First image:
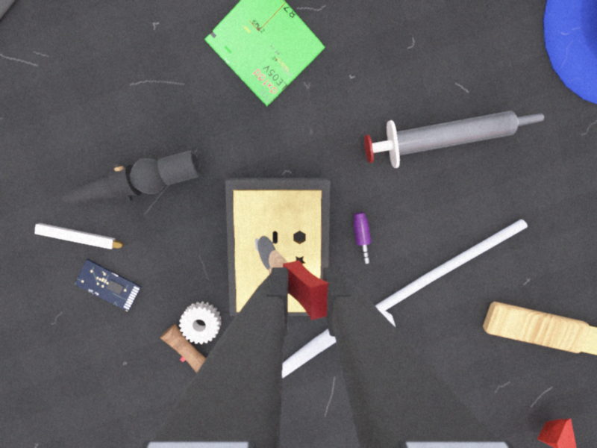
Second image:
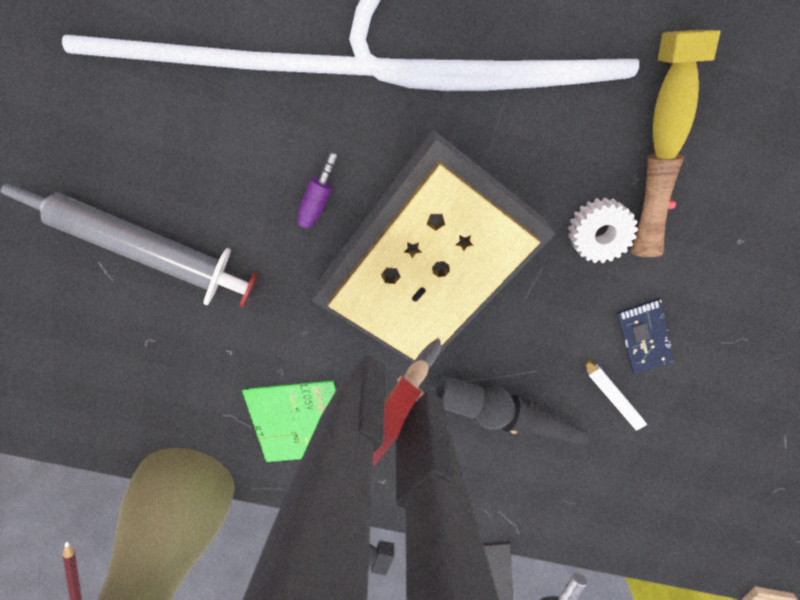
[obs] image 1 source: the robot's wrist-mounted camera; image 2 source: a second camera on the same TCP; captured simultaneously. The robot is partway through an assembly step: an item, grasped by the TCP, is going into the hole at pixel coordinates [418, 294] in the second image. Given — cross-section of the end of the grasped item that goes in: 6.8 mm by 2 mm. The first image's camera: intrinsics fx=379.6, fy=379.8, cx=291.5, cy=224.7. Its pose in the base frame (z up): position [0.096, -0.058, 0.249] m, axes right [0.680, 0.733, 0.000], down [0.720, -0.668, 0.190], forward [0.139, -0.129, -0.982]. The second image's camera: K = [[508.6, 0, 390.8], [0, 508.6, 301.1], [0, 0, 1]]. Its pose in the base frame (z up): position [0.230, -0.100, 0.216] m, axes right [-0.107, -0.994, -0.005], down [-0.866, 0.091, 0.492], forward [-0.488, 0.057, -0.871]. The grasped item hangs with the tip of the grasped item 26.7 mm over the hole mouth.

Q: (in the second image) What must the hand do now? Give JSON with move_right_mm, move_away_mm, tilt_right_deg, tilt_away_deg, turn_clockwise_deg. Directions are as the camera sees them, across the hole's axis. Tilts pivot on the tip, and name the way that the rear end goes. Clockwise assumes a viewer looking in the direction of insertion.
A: {"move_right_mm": -4.3, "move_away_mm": -7.7, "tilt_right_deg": 14, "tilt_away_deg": 17, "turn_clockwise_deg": 5}
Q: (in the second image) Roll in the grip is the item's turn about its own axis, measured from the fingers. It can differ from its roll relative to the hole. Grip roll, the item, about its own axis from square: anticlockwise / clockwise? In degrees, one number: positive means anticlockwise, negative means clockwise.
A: 4
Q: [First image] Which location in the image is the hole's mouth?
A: [275, 237]
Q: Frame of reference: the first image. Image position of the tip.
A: [256, 243]
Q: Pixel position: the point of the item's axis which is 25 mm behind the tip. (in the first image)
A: [271, 257]
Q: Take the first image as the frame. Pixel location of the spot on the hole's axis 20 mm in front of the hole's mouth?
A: [273, 245]
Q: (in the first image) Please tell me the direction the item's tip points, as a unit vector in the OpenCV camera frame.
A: [-0.37, -0.21, 0.91]
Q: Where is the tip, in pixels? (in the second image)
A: [434, 344]
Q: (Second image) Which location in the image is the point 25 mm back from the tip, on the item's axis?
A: [420, 367]
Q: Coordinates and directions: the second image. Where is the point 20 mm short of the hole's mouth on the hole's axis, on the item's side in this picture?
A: [420, 319]
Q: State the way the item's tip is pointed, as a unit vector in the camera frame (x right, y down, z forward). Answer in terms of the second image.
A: [0.28, -0.24, 0.93]
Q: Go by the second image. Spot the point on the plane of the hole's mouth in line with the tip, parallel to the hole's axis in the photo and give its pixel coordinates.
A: [430, 309]
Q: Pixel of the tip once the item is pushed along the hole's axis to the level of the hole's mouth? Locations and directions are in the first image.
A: [260, 233]
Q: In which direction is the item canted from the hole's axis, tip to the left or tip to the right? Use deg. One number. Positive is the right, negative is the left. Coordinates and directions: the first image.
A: -21
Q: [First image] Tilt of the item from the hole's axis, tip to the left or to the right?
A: Left
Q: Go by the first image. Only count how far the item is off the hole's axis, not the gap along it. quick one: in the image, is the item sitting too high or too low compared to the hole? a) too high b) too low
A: a
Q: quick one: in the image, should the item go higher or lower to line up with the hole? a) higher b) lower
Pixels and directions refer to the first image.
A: b
